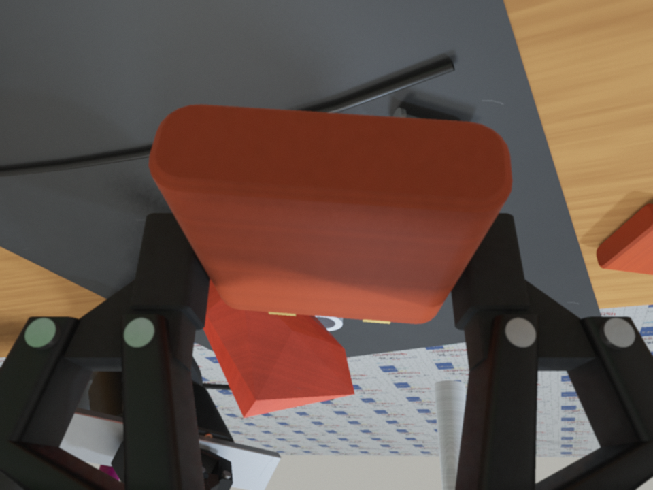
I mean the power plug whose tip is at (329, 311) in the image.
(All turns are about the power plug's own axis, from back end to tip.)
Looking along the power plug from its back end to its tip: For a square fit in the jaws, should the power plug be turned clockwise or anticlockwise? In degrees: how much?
Anticlockwise, 5°
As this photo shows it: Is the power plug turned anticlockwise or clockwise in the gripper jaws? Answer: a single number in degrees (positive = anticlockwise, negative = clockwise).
-5
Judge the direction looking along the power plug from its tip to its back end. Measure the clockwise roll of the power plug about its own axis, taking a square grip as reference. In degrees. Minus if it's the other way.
-5
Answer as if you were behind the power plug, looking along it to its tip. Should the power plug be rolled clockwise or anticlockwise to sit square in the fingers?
Anticlockwise
